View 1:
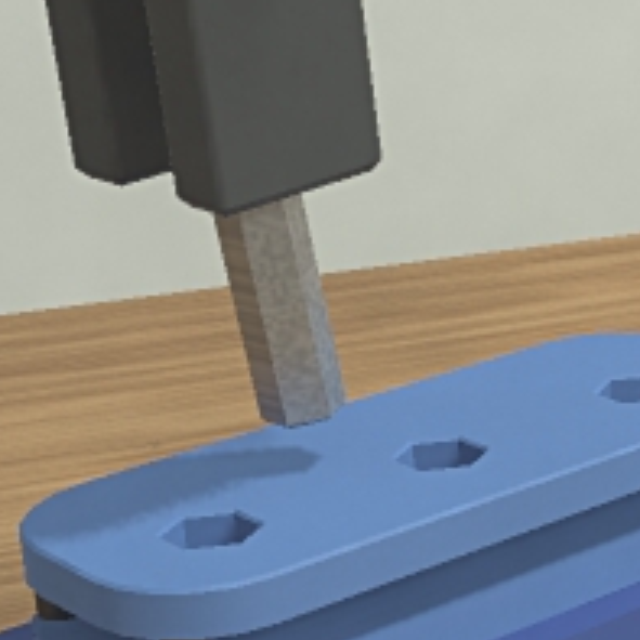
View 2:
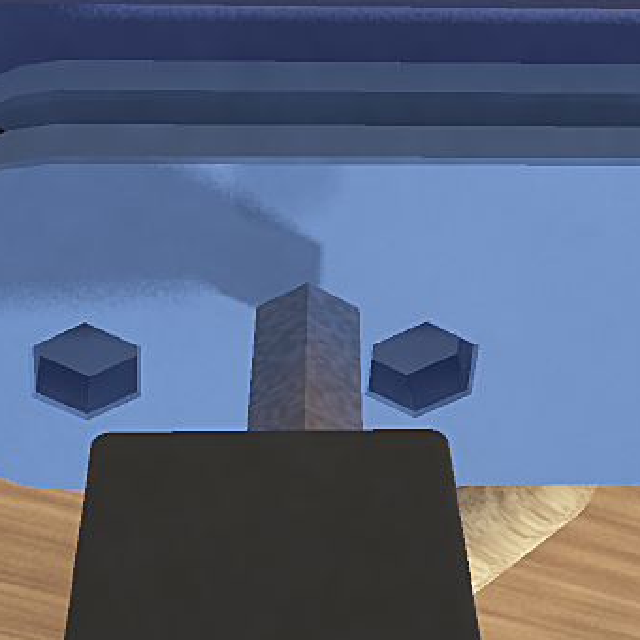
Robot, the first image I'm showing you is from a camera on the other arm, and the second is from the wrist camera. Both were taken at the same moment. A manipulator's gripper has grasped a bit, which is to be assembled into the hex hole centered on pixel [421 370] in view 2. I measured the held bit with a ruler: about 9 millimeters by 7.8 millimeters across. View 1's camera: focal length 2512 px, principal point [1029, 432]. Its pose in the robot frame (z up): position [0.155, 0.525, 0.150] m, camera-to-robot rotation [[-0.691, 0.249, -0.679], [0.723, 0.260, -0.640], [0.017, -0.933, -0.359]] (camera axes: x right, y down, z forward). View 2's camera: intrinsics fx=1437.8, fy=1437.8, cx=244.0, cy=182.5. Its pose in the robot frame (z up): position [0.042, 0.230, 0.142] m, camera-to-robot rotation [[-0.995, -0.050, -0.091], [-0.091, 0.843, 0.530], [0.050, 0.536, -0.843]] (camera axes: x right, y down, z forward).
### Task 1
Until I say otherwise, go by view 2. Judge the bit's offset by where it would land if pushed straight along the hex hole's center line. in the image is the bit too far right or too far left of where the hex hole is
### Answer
too far left

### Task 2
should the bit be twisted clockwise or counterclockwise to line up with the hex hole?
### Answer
clockwise

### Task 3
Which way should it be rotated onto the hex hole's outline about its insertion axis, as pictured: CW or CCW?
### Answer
CW

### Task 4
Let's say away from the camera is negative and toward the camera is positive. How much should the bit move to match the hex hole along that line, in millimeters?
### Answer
-10.8 mm

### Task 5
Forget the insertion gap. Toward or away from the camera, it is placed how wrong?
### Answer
Too much toward the camera

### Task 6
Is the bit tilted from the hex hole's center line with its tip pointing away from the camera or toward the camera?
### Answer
Away

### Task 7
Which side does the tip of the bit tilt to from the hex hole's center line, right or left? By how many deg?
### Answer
Right, 5°

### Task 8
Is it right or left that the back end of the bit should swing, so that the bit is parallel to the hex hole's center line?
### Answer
Right
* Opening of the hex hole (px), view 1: [440, 453]
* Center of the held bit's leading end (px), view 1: [305, 414]
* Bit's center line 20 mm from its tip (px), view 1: [264, 235]
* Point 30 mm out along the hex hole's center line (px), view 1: [420, 183]
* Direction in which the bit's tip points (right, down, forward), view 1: [0.10, 0.91, 0.39]
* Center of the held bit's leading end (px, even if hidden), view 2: [307, 327]
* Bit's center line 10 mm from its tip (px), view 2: [305, 407]
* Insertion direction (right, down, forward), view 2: [-0.05, -0.54, 0.84]
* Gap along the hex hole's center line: 5.2 mm
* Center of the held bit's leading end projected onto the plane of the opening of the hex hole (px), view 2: [302, 287]
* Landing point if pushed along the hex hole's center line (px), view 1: [309, 459]

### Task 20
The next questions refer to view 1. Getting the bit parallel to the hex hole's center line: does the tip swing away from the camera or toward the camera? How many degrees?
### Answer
0°
